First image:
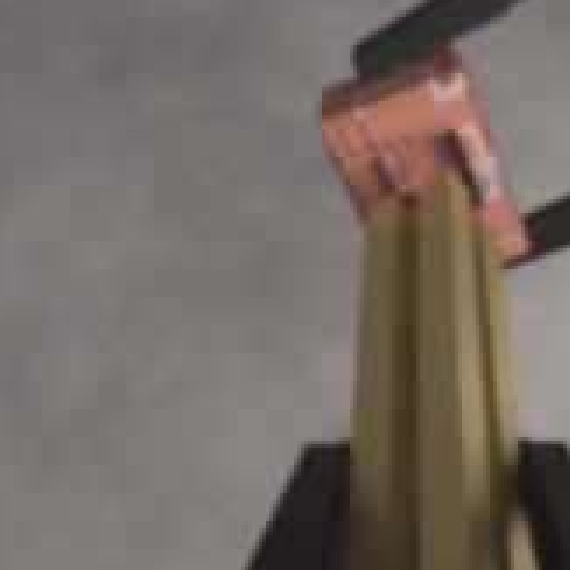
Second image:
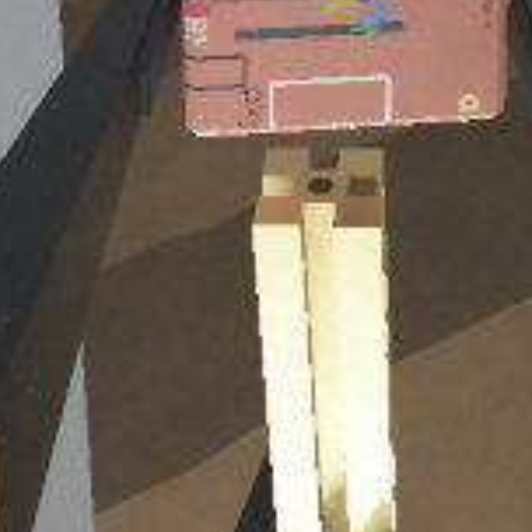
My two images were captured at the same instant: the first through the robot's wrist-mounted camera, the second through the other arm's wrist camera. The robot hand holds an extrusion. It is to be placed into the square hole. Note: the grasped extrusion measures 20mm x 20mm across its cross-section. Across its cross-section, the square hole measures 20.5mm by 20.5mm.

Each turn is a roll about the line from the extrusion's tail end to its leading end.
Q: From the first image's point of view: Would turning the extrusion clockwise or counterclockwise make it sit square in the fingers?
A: Clockwise

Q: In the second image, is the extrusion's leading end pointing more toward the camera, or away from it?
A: Toward

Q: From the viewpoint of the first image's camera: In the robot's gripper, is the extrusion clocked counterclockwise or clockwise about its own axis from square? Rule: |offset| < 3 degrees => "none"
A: Counterclockwise
